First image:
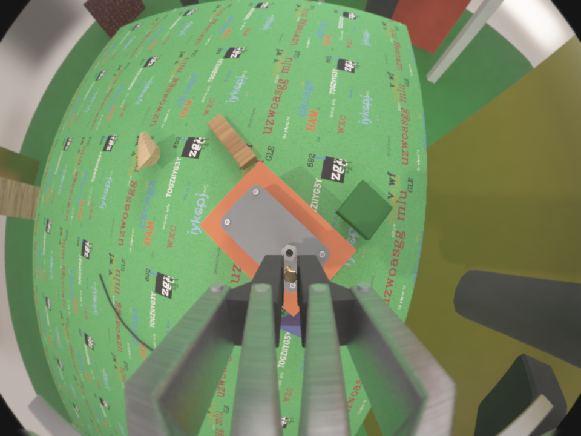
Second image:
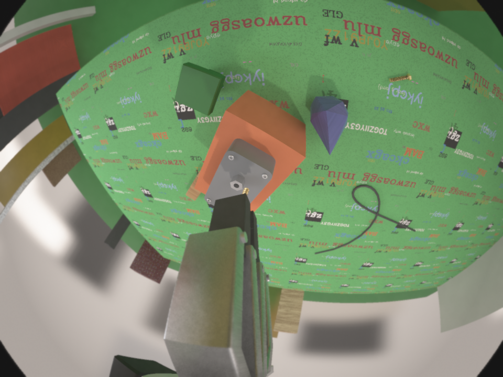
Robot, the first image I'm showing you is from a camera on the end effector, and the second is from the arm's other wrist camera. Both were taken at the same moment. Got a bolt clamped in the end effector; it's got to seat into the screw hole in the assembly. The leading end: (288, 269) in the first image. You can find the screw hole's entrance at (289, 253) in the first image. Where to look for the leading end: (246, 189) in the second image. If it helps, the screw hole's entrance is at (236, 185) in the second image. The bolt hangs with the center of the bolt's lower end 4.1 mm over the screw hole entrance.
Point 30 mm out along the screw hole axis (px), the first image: (289, 257)
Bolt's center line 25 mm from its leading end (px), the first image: (290, 276)
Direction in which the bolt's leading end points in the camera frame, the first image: [-0.05, 0.09, 0.99]
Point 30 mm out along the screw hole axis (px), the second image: (223, 216)
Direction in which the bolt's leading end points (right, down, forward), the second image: [0.25, -0.65, 0.72]
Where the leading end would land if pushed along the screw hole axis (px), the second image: (248, 185)
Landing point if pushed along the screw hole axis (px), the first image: (288, 268)
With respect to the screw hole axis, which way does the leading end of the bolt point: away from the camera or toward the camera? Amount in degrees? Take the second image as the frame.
Unclear from this view: somewhere between 4 degrees toward and 41 degrees away. I'd look again from closer, or from another side.
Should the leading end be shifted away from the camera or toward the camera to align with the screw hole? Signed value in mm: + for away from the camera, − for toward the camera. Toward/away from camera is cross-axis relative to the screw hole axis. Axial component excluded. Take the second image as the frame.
+5.0
